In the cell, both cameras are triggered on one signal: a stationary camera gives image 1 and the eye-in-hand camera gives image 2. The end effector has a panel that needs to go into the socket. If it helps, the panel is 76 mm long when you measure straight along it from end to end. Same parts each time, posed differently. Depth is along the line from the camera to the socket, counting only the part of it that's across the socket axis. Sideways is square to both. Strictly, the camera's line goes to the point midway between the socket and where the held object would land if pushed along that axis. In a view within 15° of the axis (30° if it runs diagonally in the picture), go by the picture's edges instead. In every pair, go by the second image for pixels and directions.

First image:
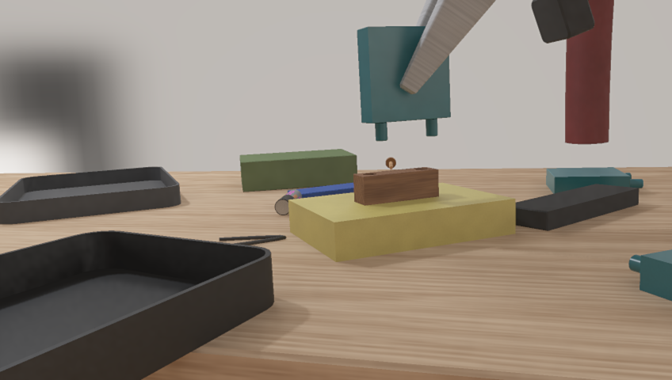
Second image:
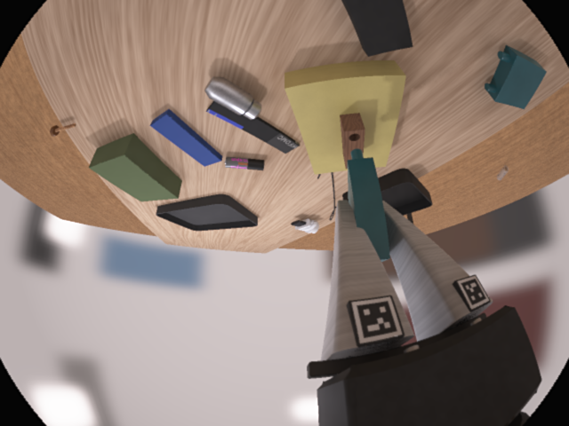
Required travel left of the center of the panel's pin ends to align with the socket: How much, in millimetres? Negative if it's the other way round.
-1.3
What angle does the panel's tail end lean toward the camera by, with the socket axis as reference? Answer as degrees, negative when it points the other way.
-0.6
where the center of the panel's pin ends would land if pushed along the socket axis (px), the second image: (351, 144)
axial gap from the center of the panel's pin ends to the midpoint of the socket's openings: 22.2 mm

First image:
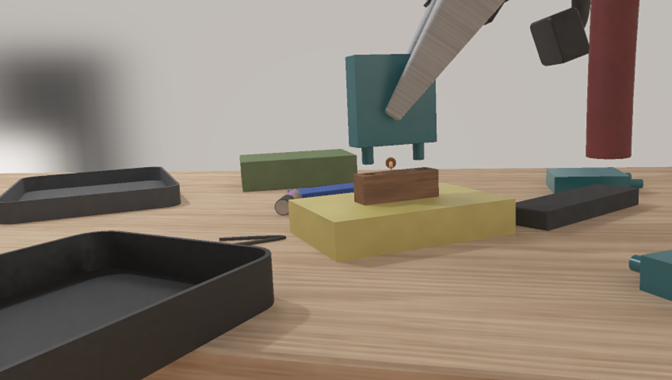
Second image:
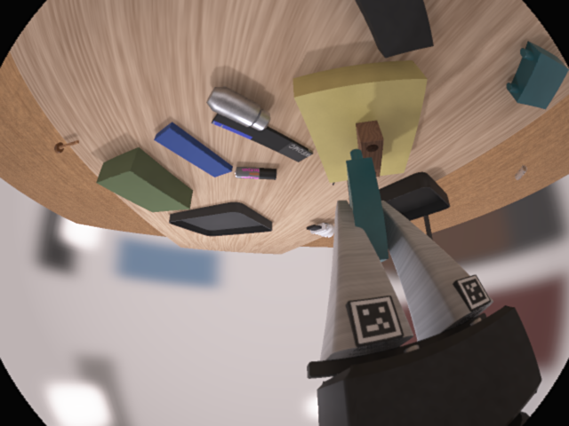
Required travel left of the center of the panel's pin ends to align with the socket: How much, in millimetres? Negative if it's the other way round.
-13.8
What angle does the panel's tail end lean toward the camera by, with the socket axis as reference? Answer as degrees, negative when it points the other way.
0.0
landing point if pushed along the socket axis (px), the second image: (355, 161)
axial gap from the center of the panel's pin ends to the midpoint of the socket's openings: 5.0 mm

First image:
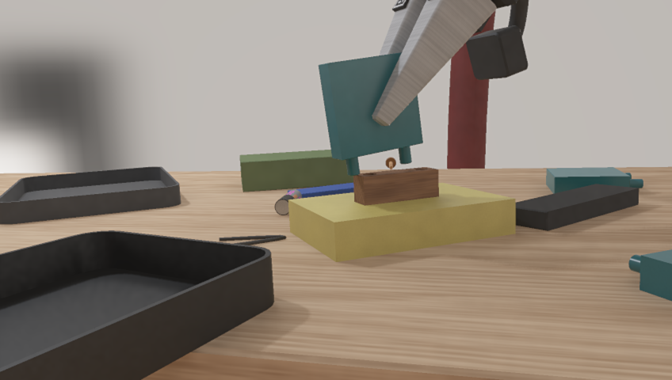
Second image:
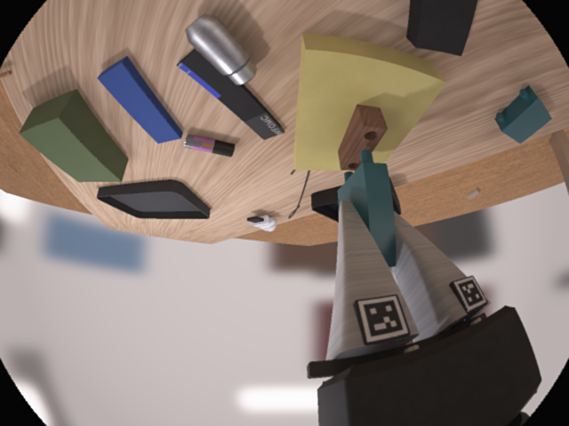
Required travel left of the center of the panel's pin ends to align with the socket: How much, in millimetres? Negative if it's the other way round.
-5.6
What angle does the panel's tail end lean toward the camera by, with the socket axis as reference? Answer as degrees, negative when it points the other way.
-5.9
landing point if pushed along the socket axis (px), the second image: (355, 160)
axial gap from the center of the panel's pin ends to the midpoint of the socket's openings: 2.8 mm

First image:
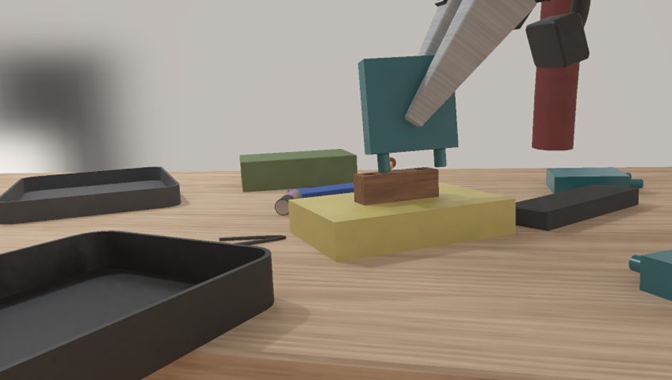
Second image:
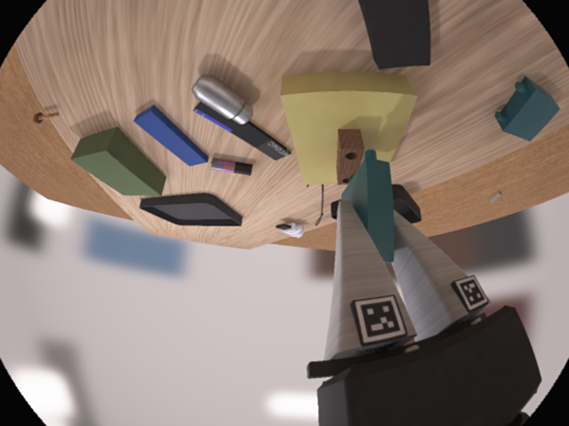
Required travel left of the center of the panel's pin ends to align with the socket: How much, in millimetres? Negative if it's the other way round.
10.4
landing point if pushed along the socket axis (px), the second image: (361, 164)
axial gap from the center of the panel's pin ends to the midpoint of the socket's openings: 1.6 mm

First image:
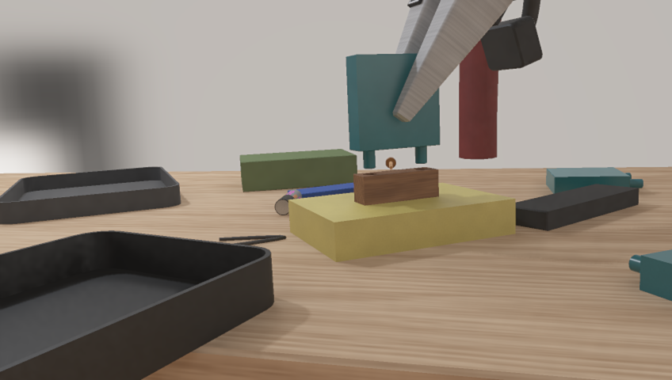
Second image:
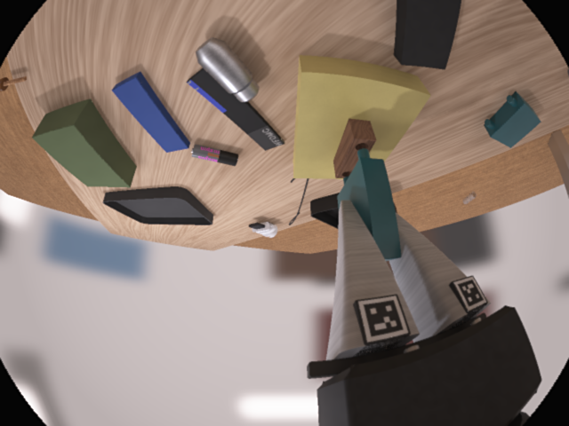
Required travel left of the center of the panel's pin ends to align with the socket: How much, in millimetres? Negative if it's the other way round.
0.0
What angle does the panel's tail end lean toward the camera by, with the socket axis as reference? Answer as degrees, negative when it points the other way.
0.0
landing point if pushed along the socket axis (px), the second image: (353, 161)
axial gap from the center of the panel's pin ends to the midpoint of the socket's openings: 4.0 mm
